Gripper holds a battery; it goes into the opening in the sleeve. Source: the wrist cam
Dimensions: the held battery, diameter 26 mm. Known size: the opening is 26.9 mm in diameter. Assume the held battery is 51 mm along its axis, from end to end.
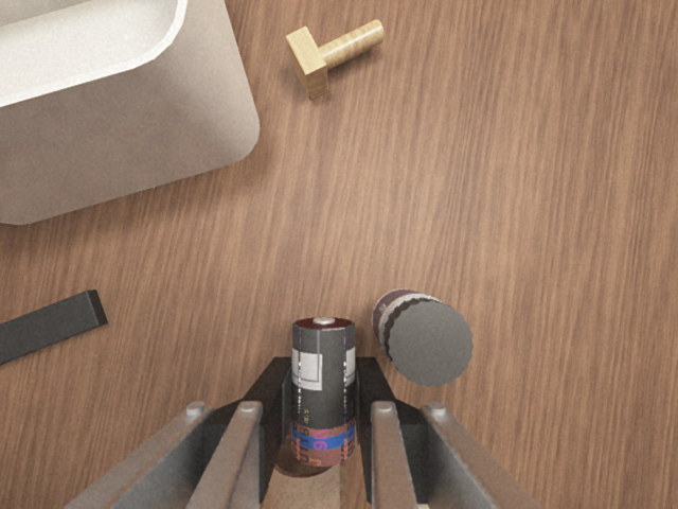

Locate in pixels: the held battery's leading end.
[323, 445]
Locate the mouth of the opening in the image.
[305, 451]
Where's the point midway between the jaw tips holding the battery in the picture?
[324, 381]
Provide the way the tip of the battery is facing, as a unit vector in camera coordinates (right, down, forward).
[0.00, 1.00, -0.04]
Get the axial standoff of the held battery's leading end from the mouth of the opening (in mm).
8 mm
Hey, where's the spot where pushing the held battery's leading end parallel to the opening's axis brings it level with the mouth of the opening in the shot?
[323, 465]
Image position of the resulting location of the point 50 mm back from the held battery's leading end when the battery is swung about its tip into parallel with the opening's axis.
[323, 322]
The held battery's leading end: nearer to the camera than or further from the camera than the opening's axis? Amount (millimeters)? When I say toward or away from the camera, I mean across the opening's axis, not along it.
nearer, 9 mm
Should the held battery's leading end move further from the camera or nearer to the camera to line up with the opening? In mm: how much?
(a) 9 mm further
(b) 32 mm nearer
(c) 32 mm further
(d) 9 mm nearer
a
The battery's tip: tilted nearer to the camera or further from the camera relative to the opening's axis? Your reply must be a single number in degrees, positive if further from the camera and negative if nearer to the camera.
0
